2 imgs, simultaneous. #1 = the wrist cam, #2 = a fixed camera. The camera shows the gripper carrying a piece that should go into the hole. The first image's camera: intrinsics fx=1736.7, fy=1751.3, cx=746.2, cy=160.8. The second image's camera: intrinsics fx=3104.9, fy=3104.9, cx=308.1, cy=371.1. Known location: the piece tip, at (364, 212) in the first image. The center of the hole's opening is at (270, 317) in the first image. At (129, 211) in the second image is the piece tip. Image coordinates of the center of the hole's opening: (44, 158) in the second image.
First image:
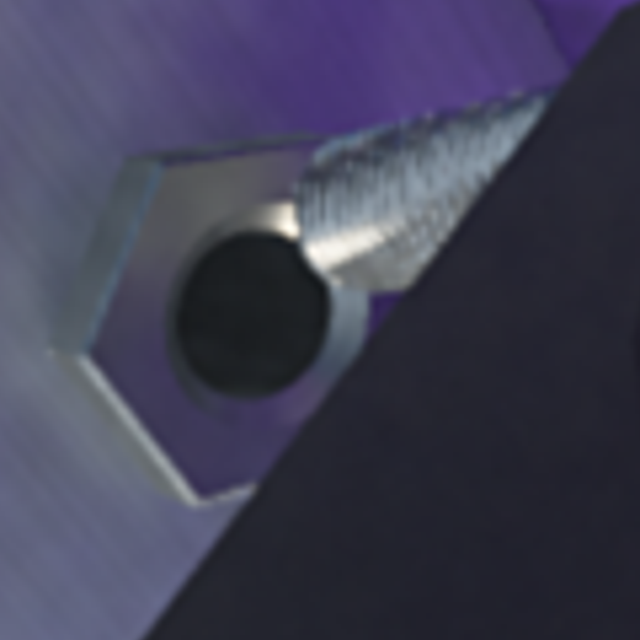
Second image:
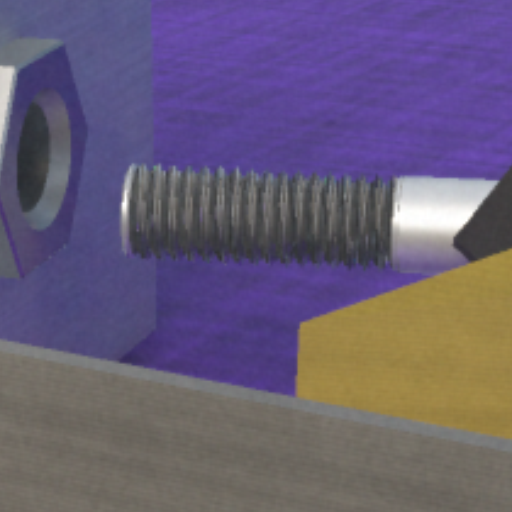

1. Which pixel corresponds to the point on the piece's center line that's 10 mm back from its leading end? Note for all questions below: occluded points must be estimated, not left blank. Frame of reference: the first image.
(431, 201)
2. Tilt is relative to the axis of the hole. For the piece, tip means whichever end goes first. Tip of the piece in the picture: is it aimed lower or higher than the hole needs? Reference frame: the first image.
lower
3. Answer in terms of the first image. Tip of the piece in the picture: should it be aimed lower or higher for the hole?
higher
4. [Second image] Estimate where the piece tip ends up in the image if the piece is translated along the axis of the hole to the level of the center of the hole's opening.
(62, 205)
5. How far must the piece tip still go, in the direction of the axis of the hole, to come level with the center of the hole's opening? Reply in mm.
9 mm
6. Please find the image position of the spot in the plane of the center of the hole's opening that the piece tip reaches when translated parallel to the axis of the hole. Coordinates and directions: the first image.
(302, 203)
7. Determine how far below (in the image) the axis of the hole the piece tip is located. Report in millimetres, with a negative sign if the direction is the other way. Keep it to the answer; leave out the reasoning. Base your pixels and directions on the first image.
-9
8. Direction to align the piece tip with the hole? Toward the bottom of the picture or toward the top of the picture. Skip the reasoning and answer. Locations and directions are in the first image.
down
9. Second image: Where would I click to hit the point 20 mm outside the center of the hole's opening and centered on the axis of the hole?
(201, 172)
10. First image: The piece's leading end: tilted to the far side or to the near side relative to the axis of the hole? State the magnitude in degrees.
7 degrees to the far side
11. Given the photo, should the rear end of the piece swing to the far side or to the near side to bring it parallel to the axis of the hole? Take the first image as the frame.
far side
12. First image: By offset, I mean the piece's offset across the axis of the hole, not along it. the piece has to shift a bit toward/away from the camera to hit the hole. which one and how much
toward, 1 mm
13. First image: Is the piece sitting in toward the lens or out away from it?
out
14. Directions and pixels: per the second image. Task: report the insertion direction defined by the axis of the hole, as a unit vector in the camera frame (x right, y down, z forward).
[-0.95, -0.10, 0.28]
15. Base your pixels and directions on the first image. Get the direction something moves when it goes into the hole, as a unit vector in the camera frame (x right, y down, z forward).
[-0.71, -0.05, 0.71]
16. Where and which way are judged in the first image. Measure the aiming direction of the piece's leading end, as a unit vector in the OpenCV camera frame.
[-0.63, 0.09, 0.77]
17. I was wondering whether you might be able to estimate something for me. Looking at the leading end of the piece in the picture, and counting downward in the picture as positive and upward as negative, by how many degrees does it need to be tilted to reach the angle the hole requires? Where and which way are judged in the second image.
-2°
